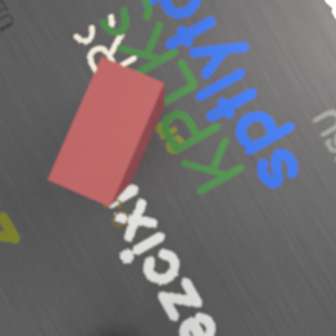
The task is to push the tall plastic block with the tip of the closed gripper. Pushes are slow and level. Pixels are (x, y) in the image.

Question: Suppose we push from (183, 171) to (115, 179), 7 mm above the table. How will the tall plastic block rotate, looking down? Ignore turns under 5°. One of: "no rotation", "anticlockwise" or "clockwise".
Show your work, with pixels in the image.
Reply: In the image, it goes mostly left.
The center of mass is at (118, 133). Projected to the push's height, it's at (125, 135).
The push's line passes below the center of mass.
Pushing left, below the center of mass, turns it clockwise.
Answer: clockwise
